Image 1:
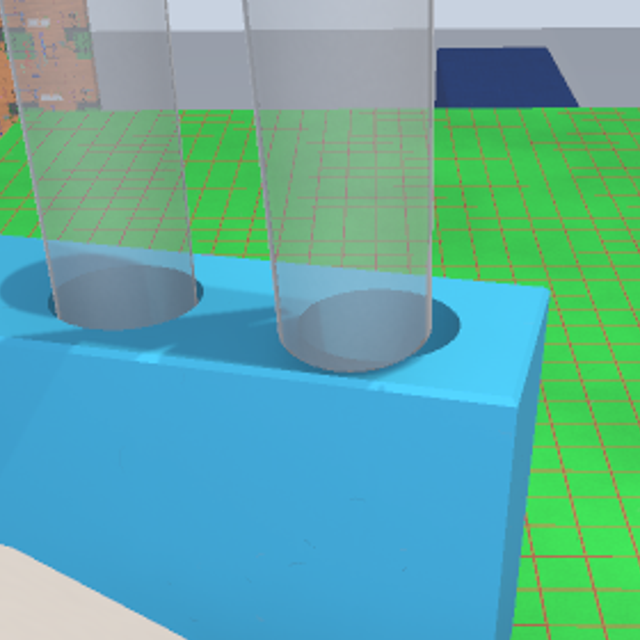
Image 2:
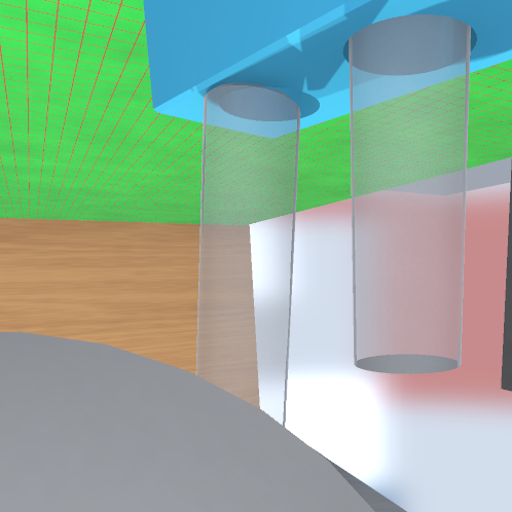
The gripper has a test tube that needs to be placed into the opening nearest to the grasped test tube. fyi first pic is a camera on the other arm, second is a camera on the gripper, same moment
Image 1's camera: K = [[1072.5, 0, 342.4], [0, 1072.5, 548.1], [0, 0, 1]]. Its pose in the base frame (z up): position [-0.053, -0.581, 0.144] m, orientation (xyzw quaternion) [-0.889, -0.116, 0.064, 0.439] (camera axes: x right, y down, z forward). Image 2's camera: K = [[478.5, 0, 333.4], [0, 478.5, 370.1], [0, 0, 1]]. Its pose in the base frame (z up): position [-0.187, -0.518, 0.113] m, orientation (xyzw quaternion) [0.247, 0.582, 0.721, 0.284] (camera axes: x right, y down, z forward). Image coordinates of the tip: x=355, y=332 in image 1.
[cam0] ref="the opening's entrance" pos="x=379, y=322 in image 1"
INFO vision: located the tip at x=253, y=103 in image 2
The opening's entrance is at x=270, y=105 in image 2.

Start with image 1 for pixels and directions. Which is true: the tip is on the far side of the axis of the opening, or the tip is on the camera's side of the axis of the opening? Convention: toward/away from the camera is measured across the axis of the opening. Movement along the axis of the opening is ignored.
camera's side
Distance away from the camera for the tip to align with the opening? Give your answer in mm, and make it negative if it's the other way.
6
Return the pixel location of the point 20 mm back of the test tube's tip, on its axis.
x=348, y=202
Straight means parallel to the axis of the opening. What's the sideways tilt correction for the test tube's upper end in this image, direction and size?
Right, 2.2°
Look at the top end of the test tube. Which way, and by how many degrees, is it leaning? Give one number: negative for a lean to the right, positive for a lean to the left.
+2.2°
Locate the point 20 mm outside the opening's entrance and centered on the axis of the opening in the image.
x=380, y=189
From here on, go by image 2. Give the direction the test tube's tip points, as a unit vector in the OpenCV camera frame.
[0.06, -0.99, -0.10]
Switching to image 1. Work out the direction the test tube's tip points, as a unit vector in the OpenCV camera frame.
[0.05, 0.72, 0.70]
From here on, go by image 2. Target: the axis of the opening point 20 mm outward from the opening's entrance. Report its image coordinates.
x=274, y=192
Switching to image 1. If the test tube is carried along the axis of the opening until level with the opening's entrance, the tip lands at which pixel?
x=355, y=341
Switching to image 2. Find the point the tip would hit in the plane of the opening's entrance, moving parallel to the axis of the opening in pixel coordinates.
x=252, y=97
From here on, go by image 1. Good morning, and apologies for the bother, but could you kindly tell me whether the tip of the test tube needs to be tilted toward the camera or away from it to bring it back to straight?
Toward
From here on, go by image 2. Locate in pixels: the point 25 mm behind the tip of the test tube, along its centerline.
x=248, y=214
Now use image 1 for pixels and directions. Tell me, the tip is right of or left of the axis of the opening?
left
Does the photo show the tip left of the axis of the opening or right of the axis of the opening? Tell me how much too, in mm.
3 mm left
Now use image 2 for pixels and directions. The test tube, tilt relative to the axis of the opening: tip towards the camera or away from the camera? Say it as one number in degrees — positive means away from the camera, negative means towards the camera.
4.9
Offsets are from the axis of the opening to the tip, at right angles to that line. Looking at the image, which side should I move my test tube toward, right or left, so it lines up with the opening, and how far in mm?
Right, 4 mm
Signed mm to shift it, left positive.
-4 mm
